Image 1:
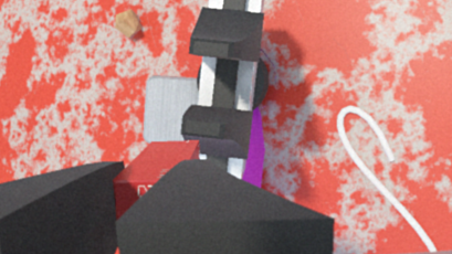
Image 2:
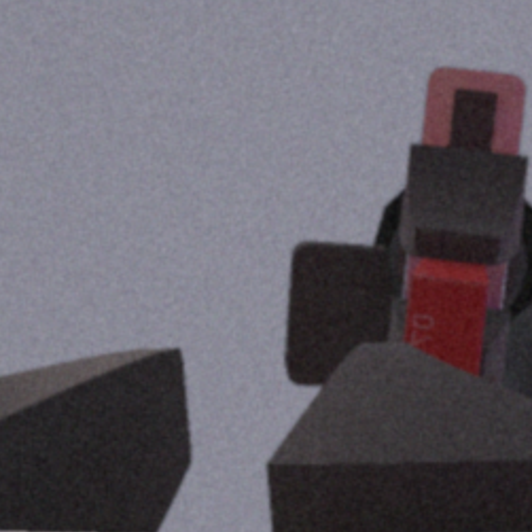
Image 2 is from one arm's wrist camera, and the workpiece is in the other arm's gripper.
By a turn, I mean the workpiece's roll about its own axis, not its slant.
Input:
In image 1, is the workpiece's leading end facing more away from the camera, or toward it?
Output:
away
